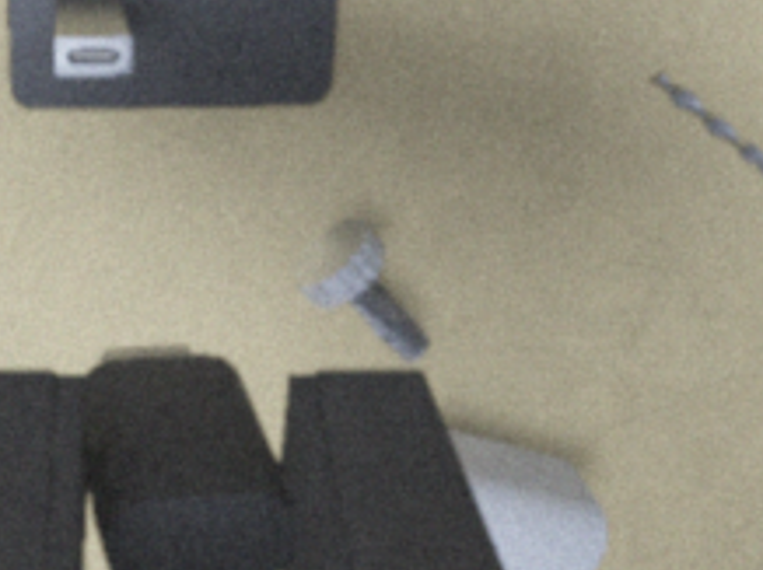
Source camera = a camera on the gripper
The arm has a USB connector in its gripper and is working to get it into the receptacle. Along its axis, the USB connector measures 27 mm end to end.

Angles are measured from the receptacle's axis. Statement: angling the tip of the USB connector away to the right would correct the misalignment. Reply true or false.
true
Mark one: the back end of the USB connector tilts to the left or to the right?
right
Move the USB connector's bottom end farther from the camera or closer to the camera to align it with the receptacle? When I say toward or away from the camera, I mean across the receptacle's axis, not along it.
closer
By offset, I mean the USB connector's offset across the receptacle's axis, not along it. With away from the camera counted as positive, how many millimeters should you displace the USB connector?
-4.6 mm
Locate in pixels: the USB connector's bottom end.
[146, 356]
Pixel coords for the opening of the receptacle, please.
[93, 56]
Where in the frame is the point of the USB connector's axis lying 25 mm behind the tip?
[197, 530]
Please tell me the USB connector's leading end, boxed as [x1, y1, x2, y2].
[100, 342, 192, 371]
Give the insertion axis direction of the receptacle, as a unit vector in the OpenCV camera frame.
[-0.05, -0.35, 0.94]
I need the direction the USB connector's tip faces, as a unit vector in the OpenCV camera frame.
[-0.12, -0.34, 0.93]
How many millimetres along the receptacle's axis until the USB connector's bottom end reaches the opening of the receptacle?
Can't tell exactly from nearly end-on: probably 83 to 103 mm. A side view would settle it.
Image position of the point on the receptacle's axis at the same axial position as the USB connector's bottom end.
[126, 312]
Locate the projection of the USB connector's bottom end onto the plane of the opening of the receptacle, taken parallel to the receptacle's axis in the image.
[104, 83]
